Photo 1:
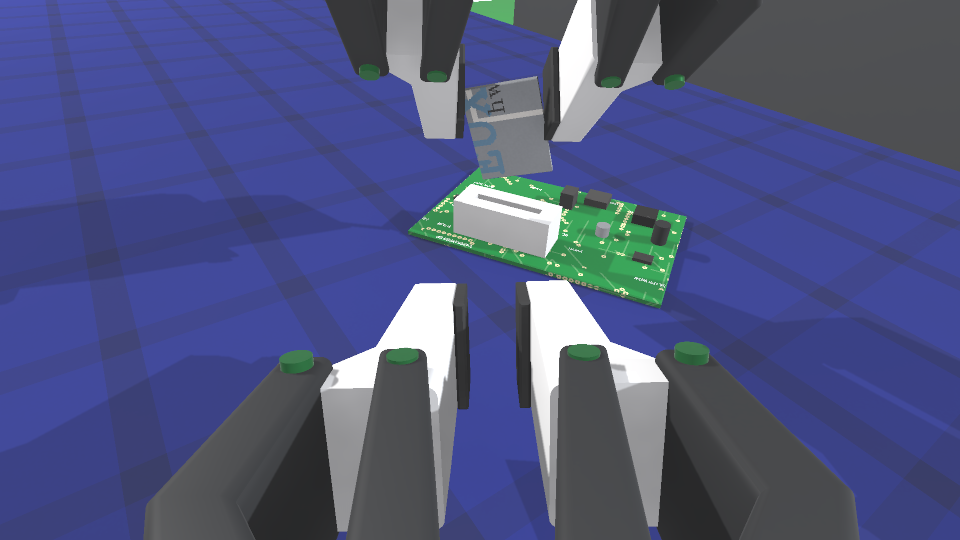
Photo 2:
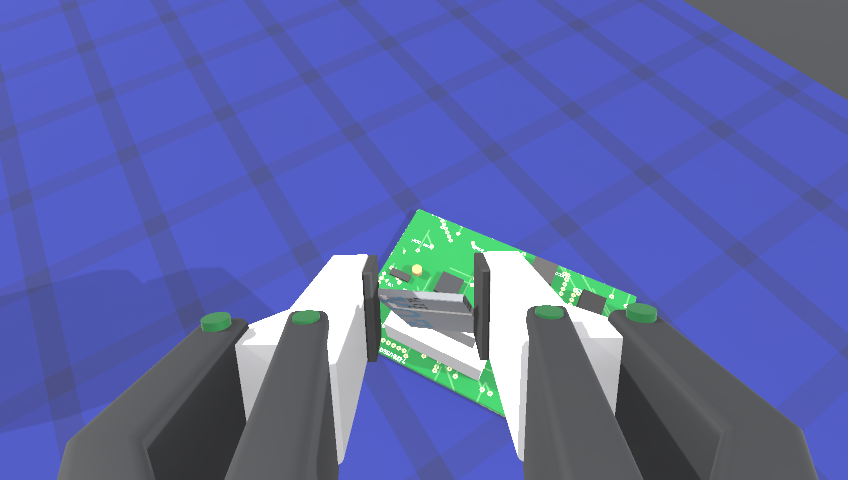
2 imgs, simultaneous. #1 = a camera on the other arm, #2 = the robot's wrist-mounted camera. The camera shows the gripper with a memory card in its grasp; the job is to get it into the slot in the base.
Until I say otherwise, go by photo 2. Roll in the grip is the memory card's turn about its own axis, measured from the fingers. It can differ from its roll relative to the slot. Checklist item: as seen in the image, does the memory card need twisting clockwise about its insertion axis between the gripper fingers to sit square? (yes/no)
No

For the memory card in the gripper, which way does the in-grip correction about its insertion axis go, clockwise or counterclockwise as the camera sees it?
counterclockwise

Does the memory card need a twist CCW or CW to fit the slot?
It needs a 16.2° twist CW.

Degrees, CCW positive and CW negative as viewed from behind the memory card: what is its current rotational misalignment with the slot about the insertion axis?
16.2°

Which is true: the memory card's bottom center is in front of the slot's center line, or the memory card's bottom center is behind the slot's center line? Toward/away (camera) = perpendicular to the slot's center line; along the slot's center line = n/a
in front

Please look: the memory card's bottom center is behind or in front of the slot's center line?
in front

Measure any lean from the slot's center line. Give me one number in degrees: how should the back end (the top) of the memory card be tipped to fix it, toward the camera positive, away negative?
-5.2°

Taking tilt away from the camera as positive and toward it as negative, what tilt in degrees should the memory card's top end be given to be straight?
+5.2°

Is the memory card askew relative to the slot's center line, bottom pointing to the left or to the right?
right
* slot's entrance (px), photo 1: [507, 203]
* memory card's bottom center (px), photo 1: [517, 174]
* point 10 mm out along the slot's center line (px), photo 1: [509, 178]
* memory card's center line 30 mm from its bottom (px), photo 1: [499, 90]
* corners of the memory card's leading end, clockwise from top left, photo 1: [483, 176], [552, 168], [552, 171], [483, 180]
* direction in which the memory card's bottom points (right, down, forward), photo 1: [0.22, 0.74, 0.63]
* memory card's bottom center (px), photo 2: [447, 327]
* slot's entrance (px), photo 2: [440, 327]
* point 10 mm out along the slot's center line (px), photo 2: [441, 317]
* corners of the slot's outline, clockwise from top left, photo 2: [410, 308], [476, 339], [472, 348], [405, 316]
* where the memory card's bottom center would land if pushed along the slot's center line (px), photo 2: [446, 341]
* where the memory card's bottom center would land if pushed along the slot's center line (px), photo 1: [514, 210]

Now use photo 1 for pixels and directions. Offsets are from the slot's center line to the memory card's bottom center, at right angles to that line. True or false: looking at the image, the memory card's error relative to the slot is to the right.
True
